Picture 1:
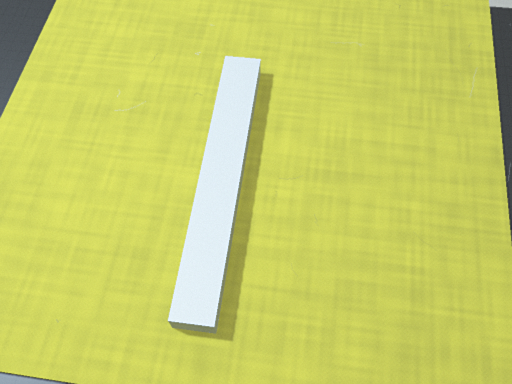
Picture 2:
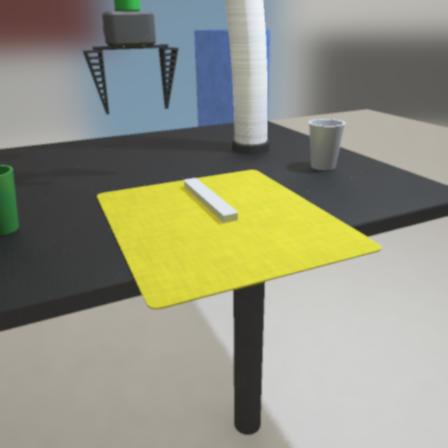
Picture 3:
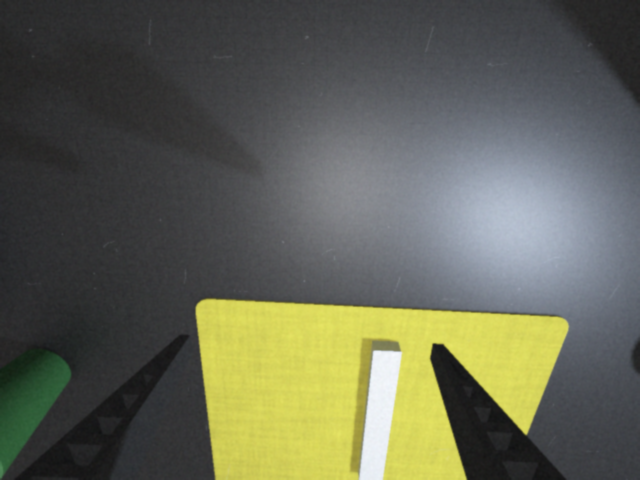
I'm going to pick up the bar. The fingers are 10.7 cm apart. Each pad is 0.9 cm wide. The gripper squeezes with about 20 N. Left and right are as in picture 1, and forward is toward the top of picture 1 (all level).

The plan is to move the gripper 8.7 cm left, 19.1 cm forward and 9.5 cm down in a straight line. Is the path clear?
Yes
